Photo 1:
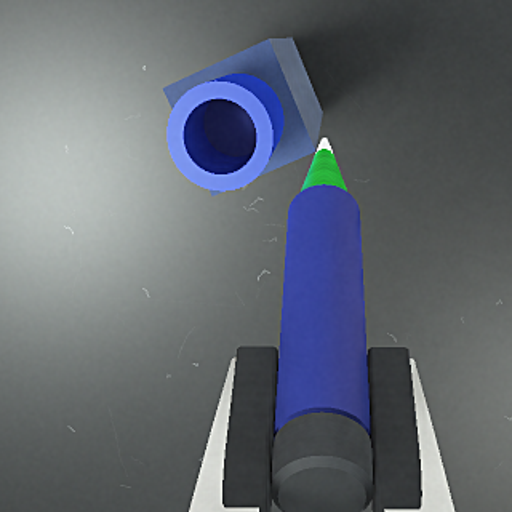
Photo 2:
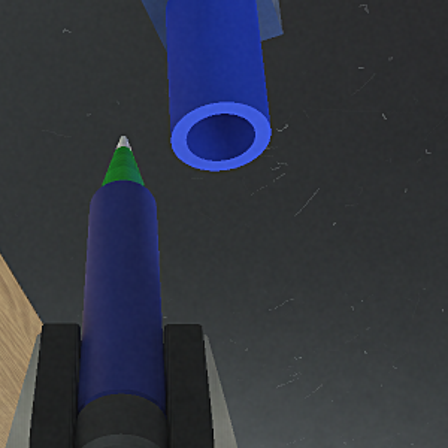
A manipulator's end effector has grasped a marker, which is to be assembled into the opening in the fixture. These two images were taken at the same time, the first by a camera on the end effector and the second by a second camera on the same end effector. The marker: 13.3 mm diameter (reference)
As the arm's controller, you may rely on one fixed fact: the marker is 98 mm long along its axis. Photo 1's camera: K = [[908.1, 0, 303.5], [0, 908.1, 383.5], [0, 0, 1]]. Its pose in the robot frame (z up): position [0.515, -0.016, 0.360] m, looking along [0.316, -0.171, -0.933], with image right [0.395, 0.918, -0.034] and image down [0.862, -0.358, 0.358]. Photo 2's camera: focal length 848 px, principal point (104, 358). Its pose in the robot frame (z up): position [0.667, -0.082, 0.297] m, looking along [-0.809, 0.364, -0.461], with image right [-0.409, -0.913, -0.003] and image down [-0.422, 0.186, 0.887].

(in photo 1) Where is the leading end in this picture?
(324, 140)
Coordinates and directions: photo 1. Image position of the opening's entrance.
(220, 137)
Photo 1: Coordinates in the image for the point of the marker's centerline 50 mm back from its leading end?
(323, 280)
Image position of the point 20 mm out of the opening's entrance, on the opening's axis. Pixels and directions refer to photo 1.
(207, 148)
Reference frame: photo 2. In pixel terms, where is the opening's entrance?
(220, 138)
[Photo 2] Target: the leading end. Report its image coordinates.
(123, 138)
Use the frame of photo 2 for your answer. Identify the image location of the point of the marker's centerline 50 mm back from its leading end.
(122, 269)
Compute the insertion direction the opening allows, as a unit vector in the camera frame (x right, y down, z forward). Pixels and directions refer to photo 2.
[0.00, -0.89, 0.46]
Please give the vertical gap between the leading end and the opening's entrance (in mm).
0 mm
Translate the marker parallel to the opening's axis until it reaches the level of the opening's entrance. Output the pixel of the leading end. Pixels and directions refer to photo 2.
(123, 137)
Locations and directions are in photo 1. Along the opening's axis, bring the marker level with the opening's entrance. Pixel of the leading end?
(324, 140)
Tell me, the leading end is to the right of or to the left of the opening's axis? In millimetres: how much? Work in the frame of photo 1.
right, 22 mm
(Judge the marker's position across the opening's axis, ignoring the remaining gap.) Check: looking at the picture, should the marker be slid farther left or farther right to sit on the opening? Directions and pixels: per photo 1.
Farther left
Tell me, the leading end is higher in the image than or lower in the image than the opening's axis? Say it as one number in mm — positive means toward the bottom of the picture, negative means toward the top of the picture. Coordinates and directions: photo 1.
+1
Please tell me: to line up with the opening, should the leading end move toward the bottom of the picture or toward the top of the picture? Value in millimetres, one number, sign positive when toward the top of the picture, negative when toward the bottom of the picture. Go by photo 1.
+1
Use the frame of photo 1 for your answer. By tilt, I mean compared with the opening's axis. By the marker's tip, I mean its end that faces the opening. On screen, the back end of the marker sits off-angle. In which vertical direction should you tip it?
Up
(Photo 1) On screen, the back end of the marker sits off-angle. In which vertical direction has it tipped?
Down
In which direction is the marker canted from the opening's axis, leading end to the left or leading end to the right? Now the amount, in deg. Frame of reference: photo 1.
left, 0.7°
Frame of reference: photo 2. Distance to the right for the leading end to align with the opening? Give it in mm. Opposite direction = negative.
+22
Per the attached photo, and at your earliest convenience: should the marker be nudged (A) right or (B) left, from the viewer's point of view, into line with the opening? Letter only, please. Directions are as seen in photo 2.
A
